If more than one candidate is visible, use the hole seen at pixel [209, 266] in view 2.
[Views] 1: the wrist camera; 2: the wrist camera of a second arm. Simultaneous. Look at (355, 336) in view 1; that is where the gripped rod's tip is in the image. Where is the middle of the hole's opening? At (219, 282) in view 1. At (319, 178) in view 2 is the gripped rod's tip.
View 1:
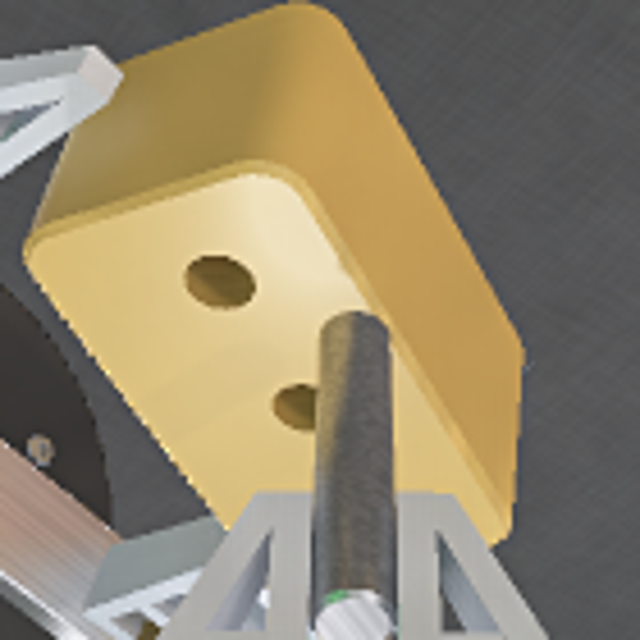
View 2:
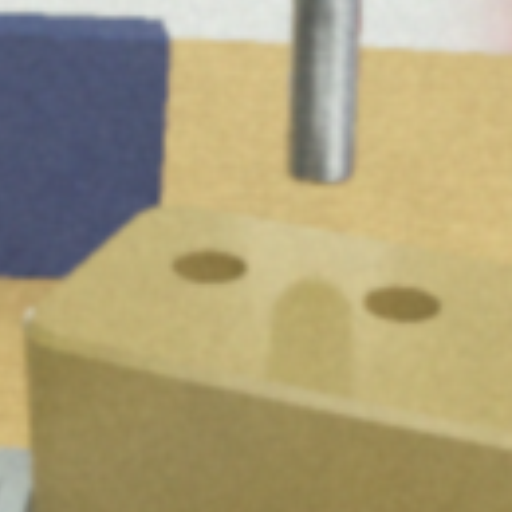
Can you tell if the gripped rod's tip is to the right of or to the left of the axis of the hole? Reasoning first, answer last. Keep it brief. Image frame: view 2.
Tip at (319, 178), hole at (209, 266)
Gap along the axis ≈ 5.9 mm
Pushed straight in, it lands at (317, 229)
Its miss has a component of 105.9 px to the right
Scale that way ≈ 9.65 px/mm
Offset = 105.9 / 9.65 = 11.0 mm
So: right

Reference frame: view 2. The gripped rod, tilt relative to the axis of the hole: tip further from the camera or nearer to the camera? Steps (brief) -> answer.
Tip at (319, 178)
10 mm back along its center line: (323, 84)
If it were straight, that would be at (324, 88)
The difference has a component of 5.1 px further from the camera
At about 3.1 px/mm, that's 5.1 / 3.1 = 1.6 mm
Its rear end leans asin(1.6 / 10) = 9° that way, so its tip points nearer to the camera
So: nearer

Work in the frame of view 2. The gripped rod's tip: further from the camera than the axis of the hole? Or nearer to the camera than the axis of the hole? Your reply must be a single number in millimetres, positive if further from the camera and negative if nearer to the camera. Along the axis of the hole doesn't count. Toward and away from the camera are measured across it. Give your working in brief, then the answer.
View 2: tip at (319, 178), hole at (209, 266)
View 1: tip at (355, 336), hole at (219, 282)
Let g be the gap along the axis, d the offset away from view 2's camera, and s the offset to the right in view 2
s ≈ 11.0 mm
In view 2 it looks 9.6 mm out along the axis: 0.9 g + 0.44 d - 0.02 s = 9.6
In view 1 it looks 1.8 mm out along the axis: 0.69 g - 0.62 d + 0.37 s = 1.8
Solving: g = 5.9 mm, d = 10.2 mm
So: 10.2
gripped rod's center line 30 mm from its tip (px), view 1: (353, 544)
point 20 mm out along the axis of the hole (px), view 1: (183, 421)
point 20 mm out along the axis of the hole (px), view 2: (213, 77)
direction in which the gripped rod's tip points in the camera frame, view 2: [-0.03, 0.97, 0.23]
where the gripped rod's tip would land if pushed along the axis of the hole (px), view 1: (361, 297)

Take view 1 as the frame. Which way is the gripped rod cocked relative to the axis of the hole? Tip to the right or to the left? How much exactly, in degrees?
left, 5°
